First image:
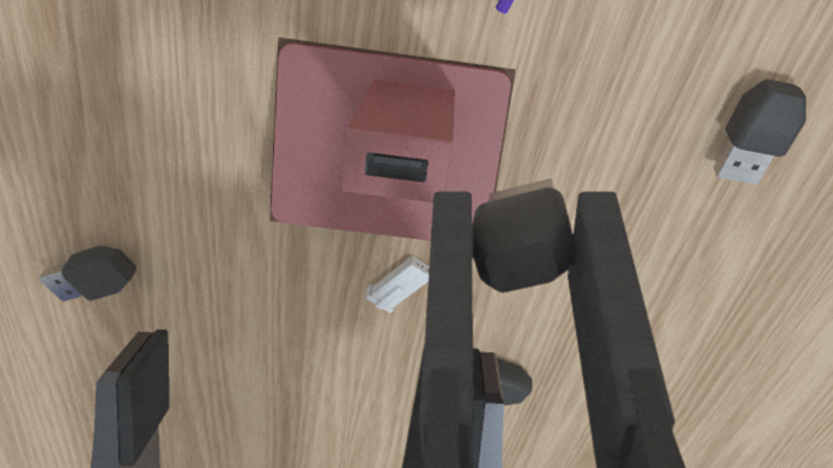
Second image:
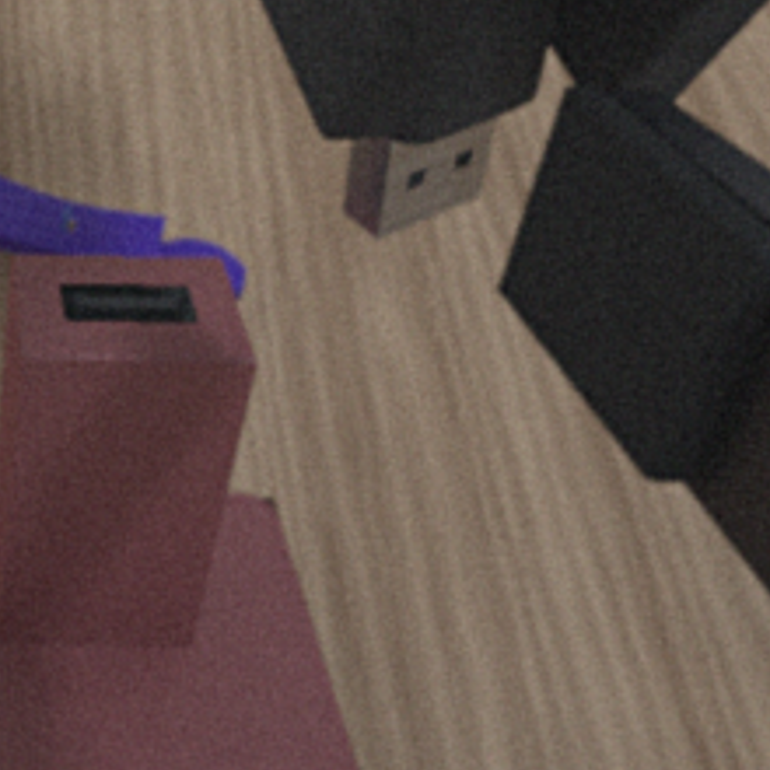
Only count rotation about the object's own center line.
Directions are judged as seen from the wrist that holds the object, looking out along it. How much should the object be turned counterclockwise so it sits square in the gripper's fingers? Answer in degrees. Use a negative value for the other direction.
-17
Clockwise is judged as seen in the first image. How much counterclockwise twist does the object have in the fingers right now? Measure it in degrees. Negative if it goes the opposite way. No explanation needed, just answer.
+17
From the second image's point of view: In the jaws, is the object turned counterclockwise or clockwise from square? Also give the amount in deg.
counterclockwise, 17 deg
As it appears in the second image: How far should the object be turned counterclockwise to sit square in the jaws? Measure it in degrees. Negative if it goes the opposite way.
-17
